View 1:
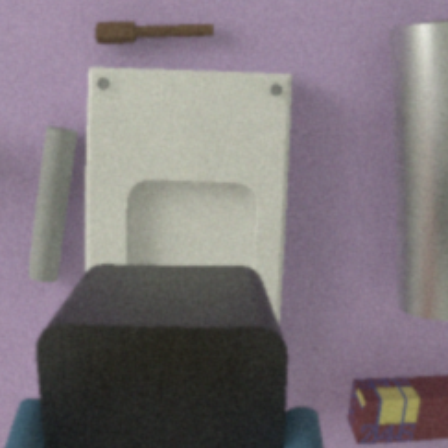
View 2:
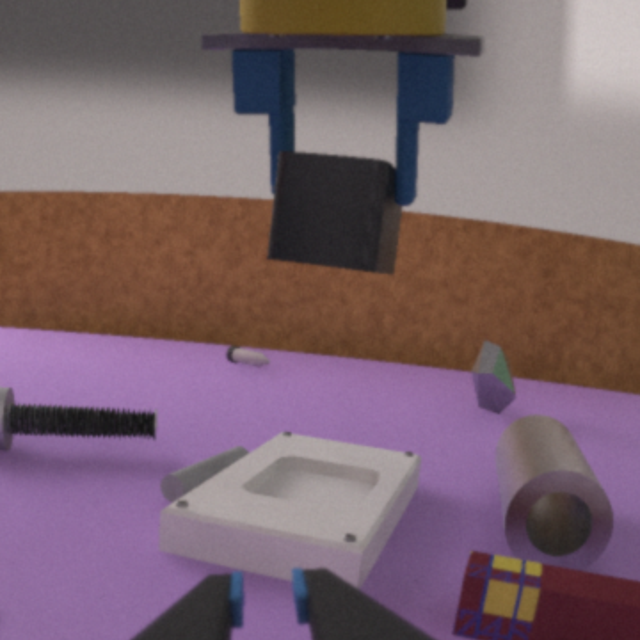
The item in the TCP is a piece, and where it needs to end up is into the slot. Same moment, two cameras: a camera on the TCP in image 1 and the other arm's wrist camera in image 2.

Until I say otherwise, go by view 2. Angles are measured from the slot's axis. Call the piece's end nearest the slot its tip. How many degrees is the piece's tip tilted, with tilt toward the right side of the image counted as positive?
-2°

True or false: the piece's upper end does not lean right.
false

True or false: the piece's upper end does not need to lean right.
true

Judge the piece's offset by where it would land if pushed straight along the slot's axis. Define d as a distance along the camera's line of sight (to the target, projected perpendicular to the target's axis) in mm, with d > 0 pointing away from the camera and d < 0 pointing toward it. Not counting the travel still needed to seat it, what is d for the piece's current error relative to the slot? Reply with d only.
-3.4

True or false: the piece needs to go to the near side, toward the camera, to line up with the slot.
False

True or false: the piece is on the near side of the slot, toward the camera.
True
